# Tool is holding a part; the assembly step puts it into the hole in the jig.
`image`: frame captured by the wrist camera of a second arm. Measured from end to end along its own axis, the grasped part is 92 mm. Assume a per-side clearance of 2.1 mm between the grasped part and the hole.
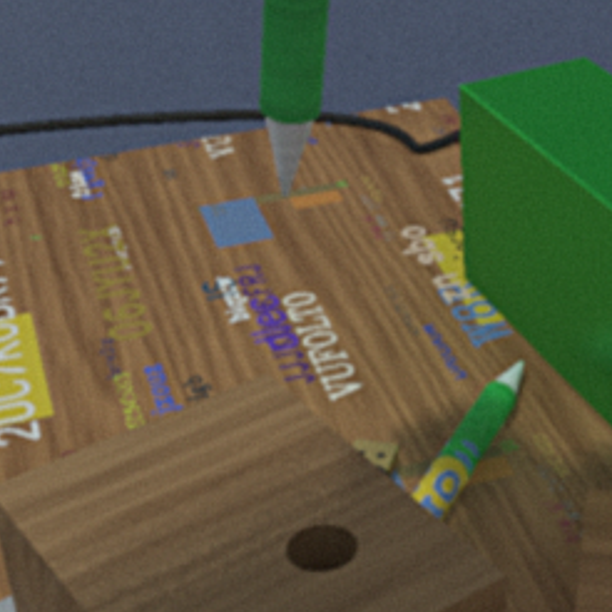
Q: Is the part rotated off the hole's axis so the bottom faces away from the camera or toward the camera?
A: Away

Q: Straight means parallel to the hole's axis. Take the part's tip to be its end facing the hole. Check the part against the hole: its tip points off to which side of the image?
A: Left

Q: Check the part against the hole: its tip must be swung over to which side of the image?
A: Right

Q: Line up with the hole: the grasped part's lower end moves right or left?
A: Right
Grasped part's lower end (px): x=285, y=195
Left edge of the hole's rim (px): x=285, y=551
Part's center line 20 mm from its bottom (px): x=291, y=95
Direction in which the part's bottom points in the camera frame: [-0.12, 0.72, 0.68]
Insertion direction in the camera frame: [0.03, 0.85, 0.53]
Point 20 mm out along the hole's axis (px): x=314, y=463
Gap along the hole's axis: 75.1 mm
